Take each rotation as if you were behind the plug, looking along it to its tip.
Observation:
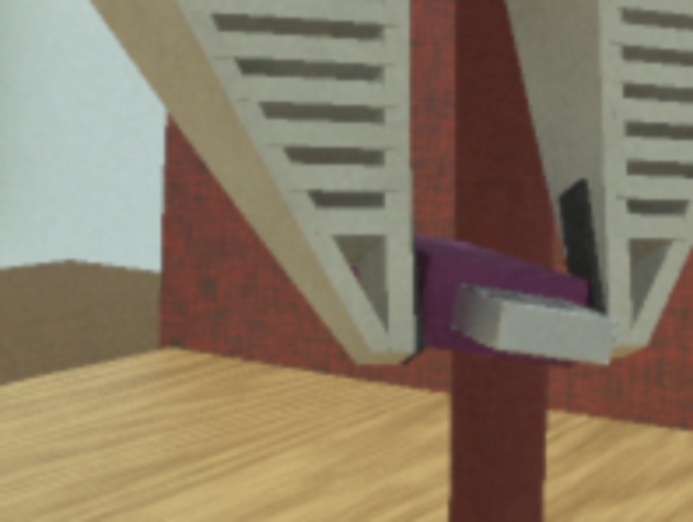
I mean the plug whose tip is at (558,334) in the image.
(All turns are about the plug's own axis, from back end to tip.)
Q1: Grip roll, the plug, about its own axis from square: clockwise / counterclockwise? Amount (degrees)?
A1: 8.9° counterclockwise
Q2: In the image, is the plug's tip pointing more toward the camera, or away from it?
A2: Toward
